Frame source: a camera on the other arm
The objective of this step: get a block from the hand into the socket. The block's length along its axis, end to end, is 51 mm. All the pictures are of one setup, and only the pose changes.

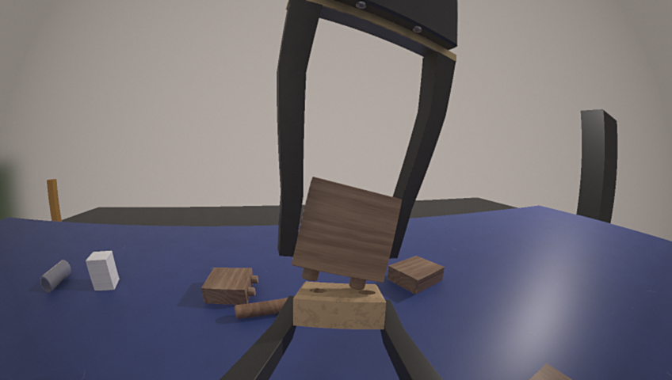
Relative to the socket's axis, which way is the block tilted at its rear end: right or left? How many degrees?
11° right
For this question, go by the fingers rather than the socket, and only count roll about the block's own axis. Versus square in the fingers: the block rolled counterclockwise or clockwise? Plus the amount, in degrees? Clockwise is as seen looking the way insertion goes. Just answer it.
12° clockwise
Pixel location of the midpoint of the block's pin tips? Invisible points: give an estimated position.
[333, 283]

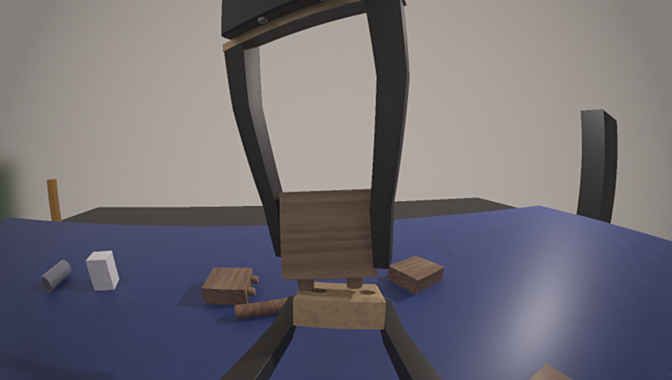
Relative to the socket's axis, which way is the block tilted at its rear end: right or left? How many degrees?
5° left
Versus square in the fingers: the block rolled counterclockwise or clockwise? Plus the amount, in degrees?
25° counterclockwise
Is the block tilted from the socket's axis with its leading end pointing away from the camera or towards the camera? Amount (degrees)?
1° towards
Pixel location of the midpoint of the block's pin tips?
[330, 288]

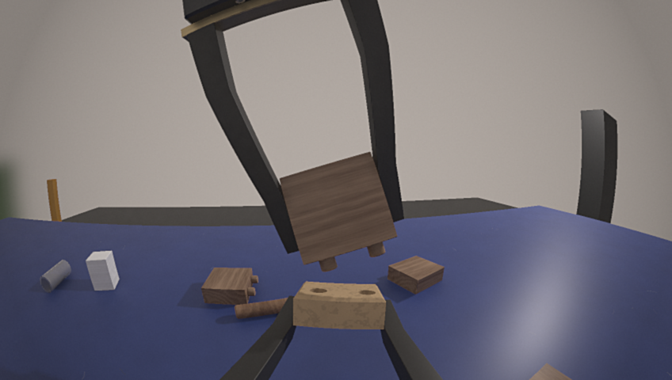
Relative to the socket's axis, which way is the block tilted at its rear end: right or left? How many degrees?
19° left
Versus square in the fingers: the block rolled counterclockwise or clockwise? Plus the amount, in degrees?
0°
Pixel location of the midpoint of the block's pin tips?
[354, 262]

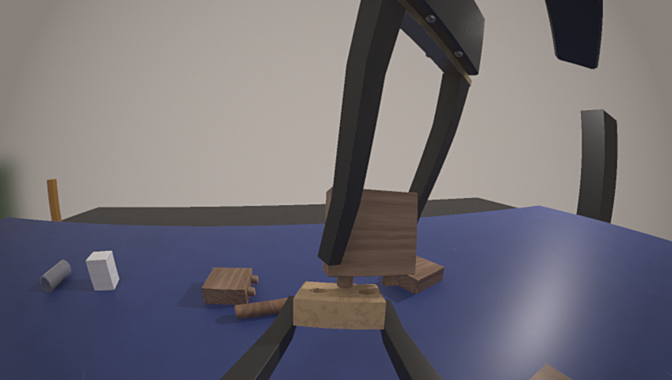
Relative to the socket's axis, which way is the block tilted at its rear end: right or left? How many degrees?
0°
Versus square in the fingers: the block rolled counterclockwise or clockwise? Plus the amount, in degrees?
31° clockwise
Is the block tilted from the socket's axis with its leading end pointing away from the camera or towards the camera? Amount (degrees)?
1° towards
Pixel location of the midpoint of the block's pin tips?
[368, 285]

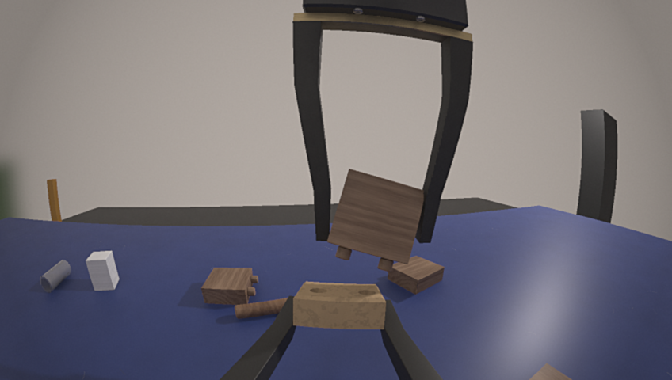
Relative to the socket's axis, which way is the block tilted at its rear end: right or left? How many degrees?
14° right
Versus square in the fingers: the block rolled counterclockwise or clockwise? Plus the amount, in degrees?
2° clockwise
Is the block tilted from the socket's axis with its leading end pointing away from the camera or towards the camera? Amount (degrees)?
6° towards
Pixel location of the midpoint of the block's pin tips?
[363, 264]

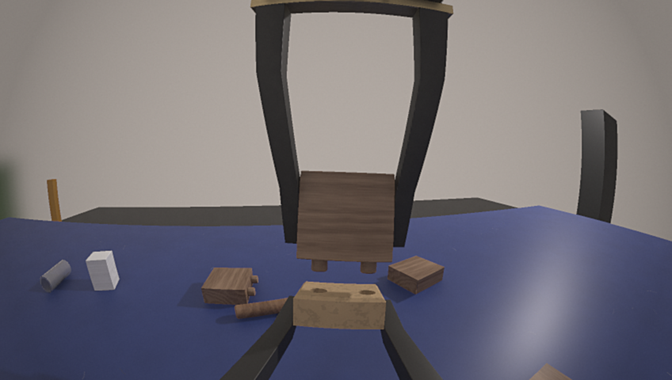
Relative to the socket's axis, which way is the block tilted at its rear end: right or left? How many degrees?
0°
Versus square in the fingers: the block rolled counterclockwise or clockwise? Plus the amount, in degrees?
0°
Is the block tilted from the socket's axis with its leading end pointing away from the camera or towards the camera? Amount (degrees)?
0°
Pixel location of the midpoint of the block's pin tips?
[343, 271]

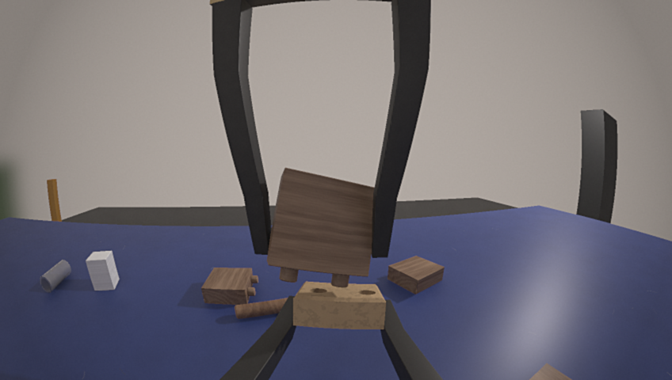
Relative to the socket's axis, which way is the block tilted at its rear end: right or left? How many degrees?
6° right
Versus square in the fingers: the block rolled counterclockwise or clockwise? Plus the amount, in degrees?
20° counterclockwise
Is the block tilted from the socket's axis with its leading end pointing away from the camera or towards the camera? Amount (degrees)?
5° towards
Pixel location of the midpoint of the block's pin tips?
[314, 283]

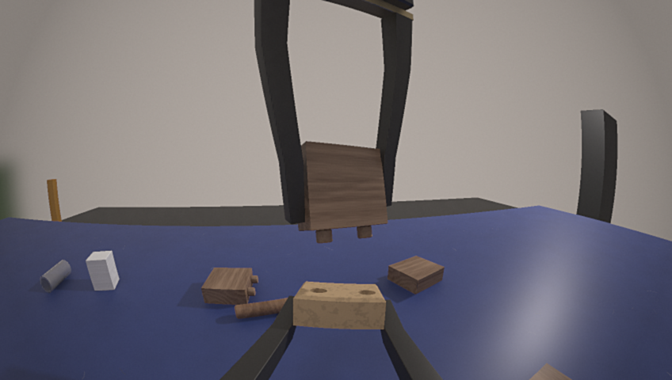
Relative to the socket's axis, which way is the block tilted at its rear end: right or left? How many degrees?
7° left
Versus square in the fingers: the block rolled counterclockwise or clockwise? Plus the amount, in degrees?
0°
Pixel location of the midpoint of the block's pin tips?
[345, 240]
